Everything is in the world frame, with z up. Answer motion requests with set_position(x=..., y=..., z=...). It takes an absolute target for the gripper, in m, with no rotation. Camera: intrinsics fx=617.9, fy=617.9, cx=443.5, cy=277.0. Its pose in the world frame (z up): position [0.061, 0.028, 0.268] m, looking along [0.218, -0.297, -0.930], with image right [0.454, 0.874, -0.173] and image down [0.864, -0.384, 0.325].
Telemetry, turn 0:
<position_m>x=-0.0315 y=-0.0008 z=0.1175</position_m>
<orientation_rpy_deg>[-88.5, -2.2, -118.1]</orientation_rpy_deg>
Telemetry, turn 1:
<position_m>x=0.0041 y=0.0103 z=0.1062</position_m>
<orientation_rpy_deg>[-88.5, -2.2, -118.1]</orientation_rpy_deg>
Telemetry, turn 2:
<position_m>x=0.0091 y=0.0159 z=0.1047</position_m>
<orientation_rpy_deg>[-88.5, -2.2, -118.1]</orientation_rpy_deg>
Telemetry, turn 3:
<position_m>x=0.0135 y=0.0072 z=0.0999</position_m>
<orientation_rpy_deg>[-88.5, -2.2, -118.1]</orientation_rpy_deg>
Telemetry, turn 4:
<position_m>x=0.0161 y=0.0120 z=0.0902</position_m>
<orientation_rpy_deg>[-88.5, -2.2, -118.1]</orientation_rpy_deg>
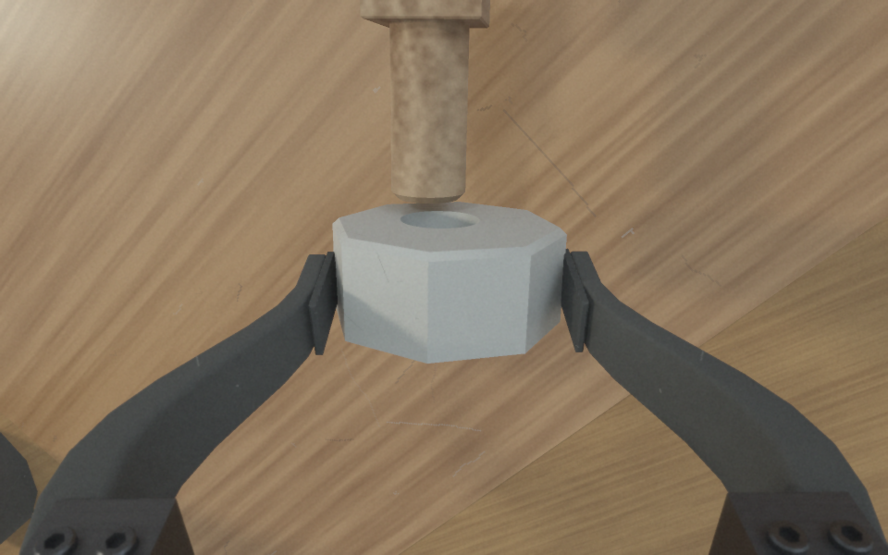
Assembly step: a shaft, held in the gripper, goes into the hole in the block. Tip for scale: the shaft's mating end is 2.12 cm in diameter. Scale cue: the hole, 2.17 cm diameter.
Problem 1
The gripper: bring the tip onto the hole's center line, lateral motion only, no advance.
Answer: set_position(x=0.0184, y=0.0169, z=0.1012)
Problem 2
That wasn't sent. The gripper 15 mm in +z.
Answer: set_position(x=0.0161, y=0.0120, z=0.1052)
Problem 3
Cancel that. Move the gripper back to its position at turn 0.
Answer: set_position(x=-0.0315, y=-0.0008, z=0.1175)
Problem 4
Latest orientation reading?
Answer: [-88.5, -2.2, -118.1]
